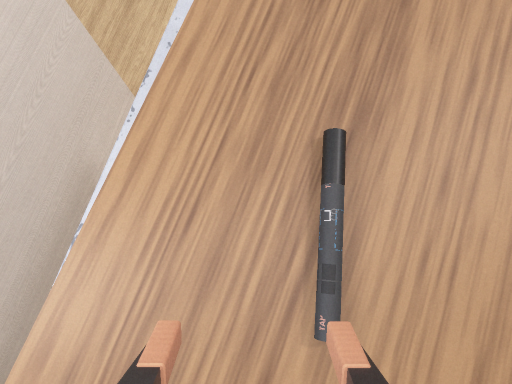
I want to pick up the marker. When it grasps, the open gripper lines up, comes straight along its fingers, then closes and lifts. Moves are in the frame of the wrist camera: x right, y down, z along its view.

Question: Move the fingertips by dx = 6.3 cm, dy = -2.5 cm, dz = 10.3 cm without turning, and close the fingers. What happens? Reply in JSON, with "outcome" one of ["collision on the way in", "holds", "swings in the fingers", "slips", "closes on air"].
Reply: {"outcome": "holds"}

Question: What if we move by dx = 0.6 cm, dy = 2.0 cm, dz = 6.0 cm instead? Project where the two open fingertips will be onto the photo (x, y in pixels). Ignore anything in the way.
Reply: (217, 320) and (313, 321)

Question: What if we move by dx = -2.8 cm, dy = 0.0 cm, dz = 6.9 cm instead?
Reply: (159, 279) and (250, 280)
